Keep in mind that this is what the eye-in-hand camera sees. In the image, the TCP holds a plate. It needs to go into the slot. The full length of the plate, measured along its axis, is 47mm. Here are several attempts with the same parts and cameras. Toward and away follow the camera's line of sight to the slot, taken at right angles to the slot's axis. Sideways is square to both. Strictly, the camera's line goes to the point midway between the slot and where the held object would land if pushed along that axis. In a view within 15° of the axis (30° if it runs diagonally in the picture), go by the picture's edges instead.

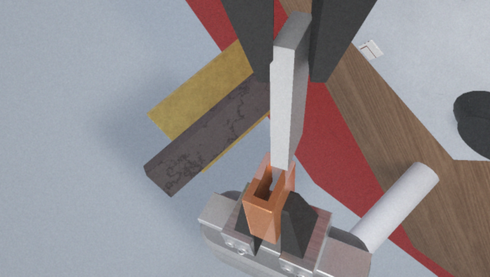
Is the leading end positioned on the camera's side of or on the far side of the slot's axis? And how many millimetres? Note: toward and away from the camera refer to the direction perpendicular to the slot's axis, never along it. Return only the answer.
Camera's side, 1 mm
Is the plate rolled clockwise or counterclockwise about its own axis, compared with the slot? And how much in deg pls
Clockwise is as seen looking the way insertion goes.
Counterclockwise, 4 degrees

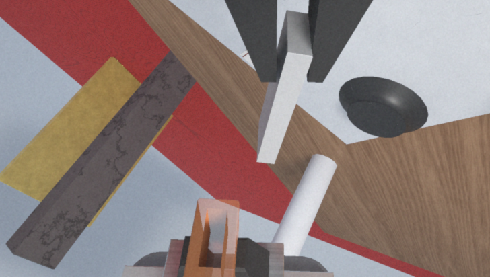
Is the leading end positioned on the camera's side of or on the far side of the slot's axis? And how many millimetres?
Far side, 31 mm
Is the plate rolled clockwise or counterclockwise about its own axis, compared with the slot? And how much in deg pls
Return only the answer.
0 degrees

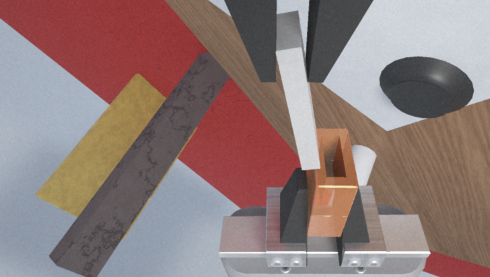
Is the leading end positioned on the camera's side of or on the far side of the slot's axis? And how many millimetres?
0 mm
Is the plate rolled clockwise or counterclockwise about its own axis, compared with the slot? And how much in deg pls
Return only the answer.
0 degrees

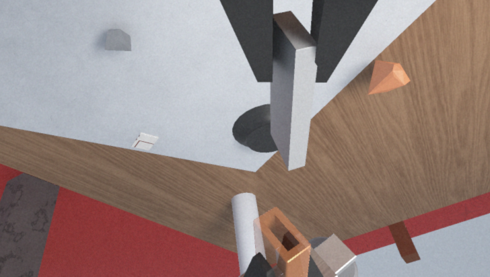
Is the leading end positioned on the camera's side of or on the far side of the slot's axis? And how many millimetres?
Far side, 1 mm
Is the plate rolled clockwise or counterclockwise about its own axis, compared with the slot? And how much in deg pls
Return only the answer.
Clockwise, 17 degrees

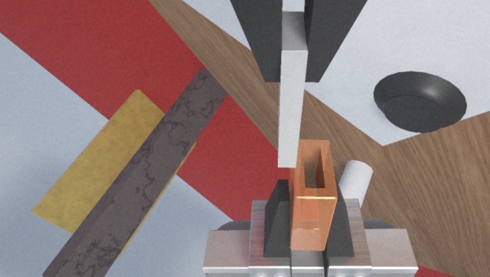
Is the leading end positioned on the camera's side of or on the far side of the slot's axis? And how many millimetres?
Far side, 5 mm
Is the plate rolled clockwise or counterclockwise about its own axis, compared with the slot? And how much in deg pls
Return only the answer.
0 degrees

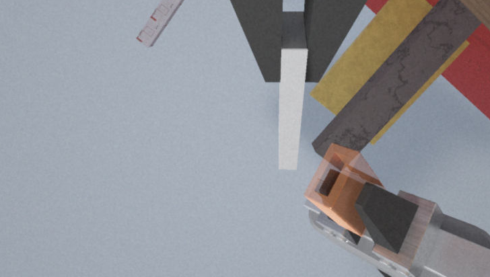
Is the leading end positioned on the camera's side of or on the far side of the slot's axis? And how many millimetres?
Far side, 4 mm
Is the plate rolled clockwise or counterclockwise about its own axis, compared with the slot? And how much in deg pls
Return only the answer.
Counterclockwise, 36 degrees

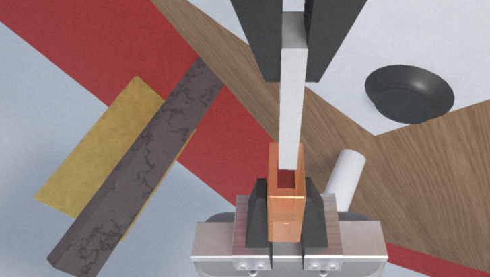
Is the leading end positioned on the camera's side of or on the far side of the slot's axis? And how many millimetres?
0 mm
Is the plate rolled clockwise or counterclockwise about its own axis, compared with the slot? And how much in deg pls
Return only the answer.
0 degrees

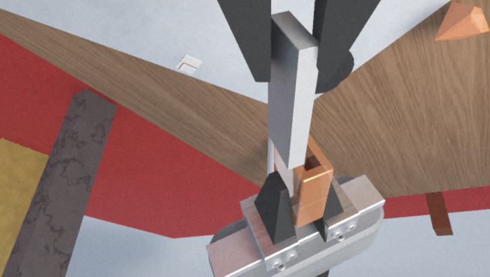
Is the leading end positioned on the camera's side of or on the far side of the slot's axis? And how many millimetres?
Camera's side, 8 mm
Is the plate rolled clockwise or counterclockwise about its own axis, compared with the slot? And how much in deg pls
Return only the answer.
Clockwise, 1 degree
